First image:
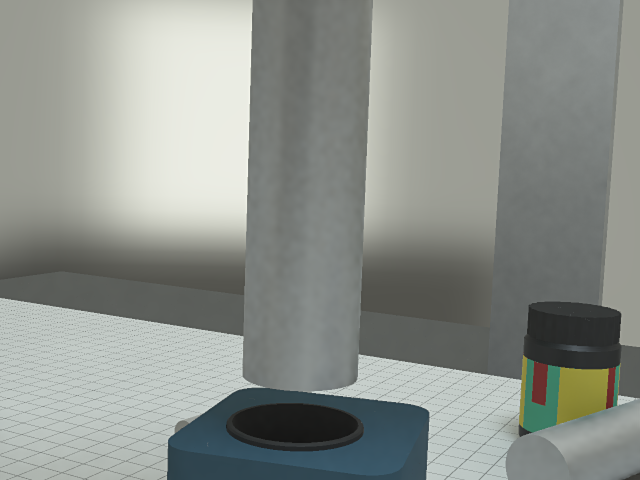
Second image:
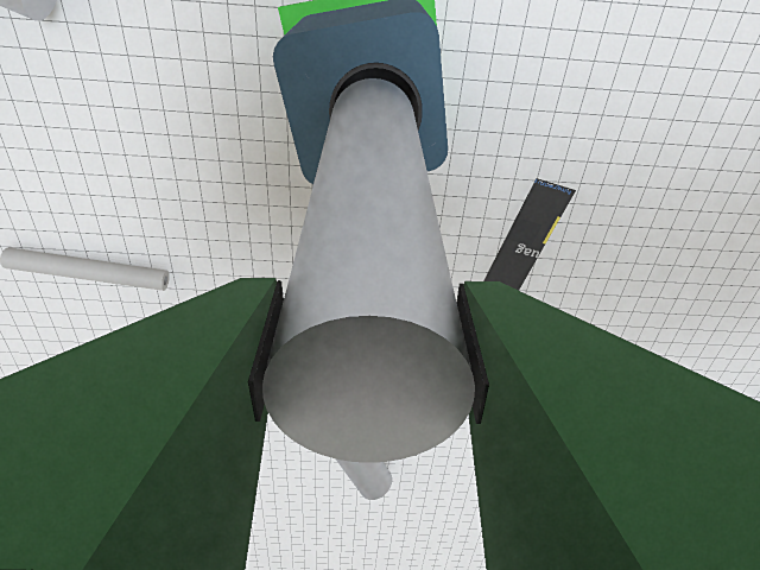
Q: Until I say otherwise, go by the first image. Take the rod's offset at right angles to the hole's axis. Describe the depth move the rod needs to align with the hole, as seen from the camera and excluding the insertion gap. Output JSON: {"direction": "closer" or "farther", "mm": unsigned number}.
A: {"direction": "closer", "mm": 1}
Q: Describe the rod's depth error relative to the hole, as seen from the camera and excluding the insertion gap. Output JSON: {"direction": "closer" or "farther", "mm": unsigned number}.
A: {"direction": "farther", "mm": 1}
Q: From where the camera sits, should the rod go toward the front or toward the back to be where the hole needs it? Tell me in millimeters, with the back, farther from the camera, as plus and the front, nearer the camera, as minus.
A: -1 mm
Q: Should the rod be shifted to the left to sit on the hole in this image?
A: Yes
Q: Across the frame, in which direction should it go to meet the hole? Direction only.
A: left
